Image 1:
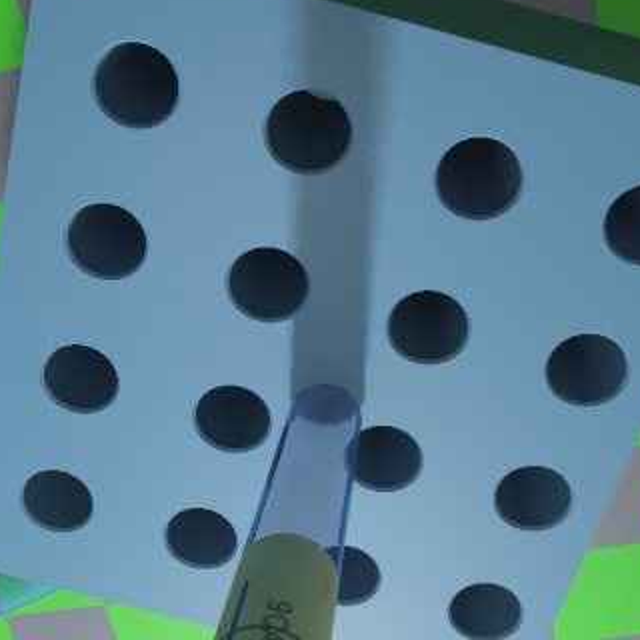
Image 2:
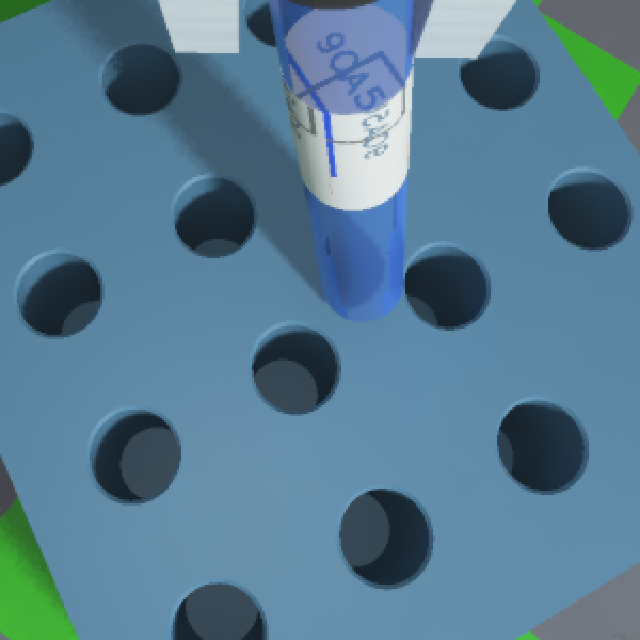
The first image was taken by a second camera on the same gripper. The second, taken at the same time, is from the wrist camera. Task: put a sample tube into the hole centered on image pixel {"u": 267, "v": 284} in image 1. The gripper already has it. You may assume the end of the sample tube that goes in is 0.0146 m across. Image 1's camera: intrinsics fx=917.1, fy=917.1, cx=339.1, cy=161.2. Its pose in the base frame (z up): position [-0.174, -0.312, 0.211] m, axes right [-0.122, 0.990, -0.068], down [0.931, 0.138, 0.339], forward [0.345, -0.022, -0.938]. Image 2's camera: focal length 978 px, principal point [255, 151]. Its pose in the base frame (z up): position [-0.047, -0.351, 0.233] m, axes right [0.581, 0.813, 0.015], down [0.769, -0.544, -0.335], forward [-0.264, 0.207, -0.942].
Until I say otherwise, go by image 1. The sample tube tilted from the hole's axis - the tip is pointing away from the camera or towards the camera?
Away
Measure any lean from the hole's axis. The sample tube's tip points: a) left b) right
b
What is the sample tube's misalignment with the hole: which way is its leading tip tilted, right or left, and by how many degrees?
Right, 3 degrees
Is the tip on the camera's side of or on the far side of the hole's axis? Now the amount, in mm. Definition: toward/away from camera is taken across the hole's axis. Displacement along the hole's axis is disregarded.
Far side, 25.6 mm
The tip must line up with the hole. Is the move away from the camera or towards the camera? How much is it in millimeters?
Towards, 25.6 mm
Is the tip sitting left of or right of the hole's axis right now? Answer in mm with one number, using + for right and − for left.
+16.2
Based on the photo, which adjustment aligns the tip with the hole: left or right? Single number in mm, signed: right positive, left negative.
-16.2
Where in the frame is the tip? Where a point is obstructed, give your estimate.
[325, 417]
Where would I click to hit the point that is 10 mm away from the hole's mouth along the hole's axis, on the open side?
[259, 310]
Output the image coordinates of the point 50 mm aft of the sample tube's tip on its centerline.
[289, 569]
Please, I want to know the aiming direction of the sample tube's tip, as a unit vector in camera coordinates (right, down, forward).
[0.09, -0.17, 0.98]
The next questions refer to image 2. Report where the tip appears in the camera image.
[362, 284]
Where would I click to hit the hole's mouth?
[213, 214]
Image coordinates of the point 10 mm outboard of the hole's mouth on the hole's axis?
[212, 199]
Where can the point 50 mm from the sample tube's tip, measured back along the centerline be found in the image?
[354, 167]
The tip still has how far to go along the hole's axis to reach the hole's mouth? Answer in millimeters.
1.3 mm
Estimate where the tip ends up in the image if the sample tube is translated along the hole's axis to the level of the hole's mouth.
[361, 285]
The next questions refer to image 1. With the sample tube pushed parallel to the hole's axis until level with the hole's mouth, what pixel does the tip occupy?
[326, 413]
